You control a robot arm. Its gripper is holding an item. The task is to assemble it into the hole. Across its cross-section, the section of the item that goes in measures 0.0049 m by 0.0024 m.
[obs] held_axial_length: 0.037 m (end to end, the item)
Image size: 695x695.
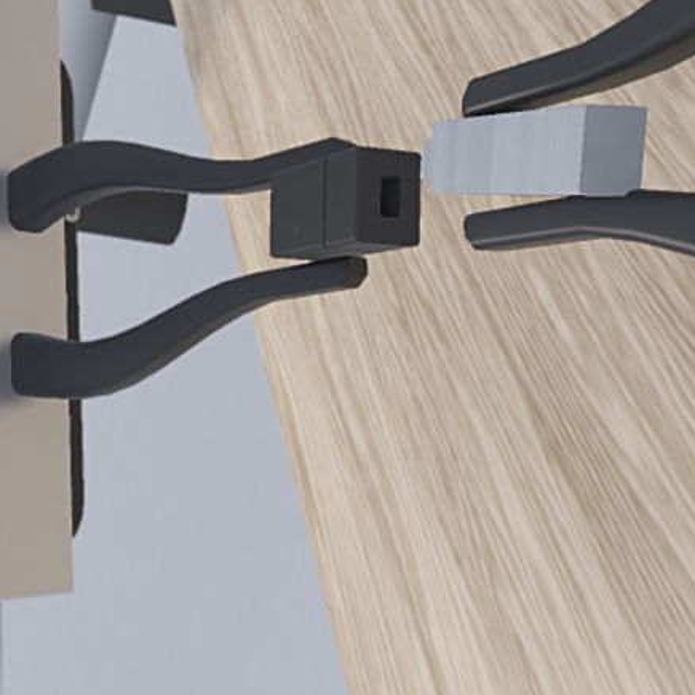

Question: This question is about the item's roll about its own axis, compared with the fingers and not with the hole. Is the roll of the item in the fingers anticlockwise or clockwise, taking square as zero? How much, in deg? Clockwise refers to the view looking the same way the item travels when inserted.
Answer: Clockwise, 1°
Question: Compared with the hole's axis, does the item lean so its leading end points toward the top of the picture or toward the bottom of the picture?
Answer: Up
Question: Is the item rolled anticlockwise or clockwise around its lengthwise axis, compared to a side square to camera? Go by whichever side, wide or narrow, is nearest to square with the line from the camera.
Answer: Clockwise
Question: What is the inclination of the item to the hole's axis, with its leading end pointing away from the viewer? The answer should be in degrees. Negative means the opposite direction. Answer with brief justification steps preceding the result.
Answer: Leading end at (429, 159)
30 mm back along its center line: (571, 152)
If it were straight, that would be at (609, 111)
The difference has a component of 40.8 px toward the viewer
At about 7.7 px/mm, that's 40.8 / 7.7 = 5.3 mm
Its tail end leans asin(5.3 / 30) = 10° that way, so its leading end points away from the viewer
Answer: +10
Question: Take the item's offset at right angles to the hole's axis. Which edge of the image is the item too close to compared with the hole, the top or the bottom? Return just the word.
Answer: top
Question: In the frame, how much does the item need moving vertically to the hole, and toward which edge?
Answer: 3.3 mm, toward the bottom edge
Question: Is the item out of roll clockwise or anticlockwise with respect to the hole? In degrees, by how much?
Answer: Anticlockwise, 3°
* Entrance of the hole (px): (390, 196)
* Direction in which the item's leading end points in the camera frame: [-0.20, -0.13, 0.97]
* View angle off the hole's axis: 35°
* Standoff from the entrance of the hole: 8.8 mm
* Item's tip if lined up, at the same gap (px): (431, 186)
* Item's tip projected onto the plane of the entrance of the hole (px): (388, 171)
